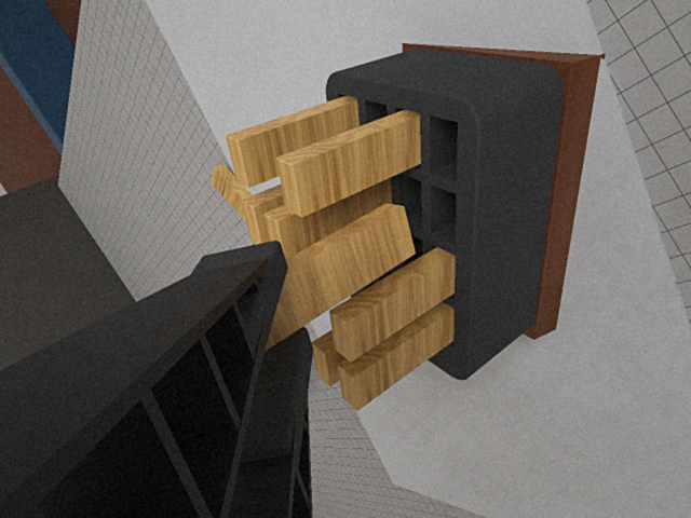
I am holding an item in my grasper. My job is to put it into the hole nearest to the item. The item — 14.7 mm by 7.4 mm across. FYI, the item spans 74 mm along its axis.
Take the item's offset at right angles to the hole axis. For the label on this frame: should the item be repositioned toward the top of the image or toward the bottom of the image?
Bottom
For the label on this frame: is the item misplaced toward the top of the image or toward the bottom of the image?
Top
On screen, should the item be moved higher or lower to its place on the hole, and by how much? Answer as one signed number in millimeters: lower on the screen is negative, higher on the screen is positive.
-2.5 mm
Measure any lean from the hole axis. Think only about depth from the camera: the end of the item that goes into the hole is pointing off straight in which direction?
Toward the camera
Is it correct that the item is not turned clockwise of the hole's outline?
Yes
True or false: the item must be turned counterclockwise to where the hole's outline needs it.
False
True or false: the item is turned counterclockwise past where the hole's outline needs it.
True
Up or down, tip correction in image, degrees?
Down 3°
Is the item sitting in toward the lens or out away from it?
in
